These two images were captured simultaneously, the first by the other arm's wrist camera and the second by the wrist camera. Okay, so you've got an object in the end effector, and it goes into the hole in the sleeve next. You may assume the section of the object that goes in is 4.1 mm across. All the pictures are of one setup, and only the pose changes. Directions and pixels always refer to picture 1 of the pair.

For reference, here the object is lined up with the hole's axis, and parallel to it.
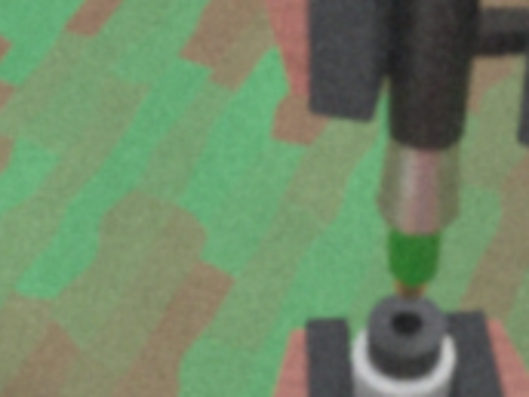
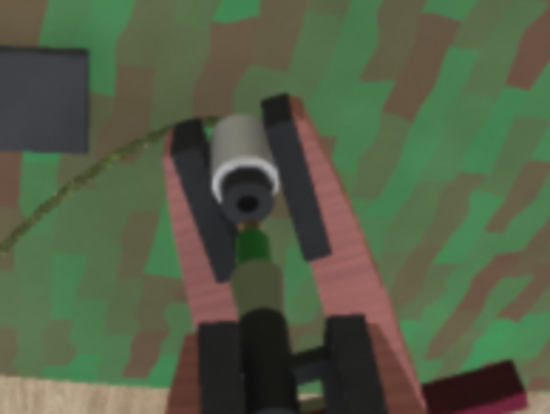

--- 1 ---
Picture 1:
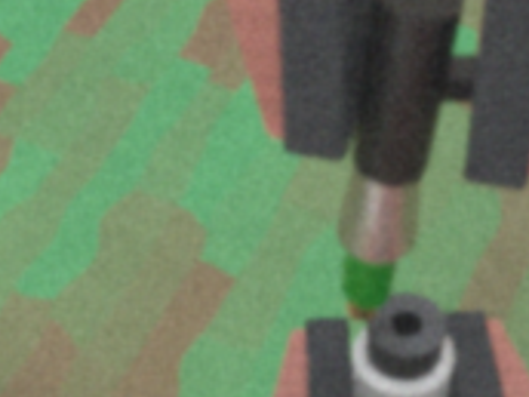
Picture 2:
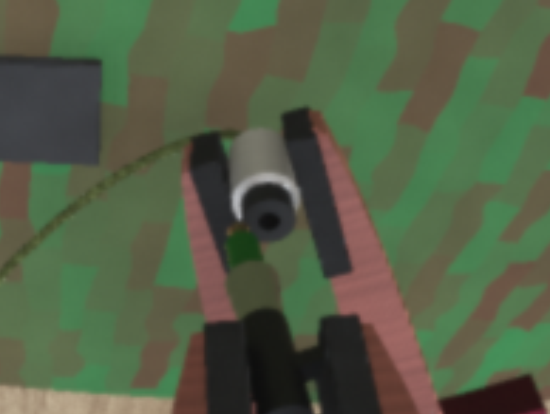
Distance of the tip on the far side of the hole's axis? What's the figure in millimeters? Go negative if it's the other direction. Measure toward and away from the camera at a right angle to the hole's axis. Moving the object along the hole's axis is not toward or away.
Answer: +0.4
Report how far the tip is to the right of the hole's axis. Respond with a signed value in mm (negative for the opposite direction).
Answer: -5.9
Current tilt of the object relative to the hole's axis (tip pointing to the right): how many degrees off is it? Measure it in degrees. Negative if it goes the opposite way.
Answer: -5.2
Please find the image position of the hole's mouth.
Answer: (406, 323)
